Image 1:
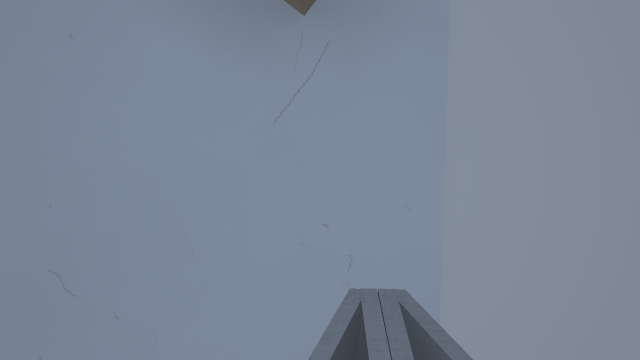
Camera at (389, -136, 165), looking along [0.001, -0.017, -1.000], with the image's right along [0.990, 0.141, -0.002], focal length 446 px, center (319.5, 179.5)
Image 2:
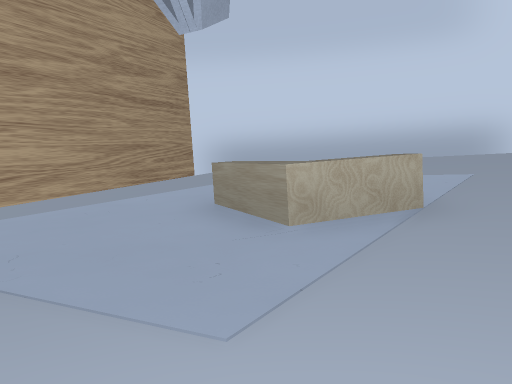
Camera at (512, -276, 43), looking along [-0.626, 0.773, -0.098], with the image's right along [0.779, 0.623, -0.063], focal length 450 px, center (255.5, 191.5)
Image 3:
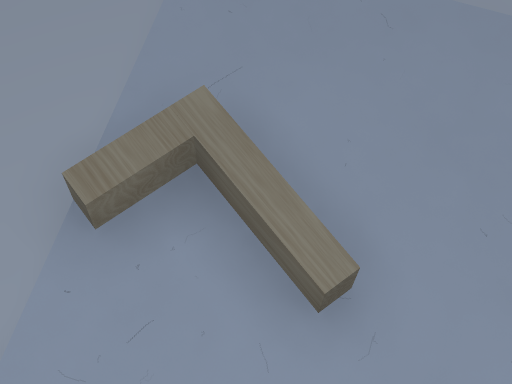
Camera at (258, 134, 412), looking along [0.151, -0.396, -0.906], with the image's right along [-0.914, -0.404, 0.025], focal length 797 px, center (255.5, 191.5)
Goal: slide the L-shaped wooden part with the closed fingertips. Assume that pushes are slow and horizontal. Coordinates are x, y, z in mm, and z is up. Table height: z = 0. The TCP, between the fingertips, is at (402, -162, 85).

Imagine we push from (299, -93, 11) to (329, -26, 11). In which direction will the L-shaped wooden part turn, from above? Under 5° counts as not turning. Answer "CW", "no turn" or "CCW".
CW
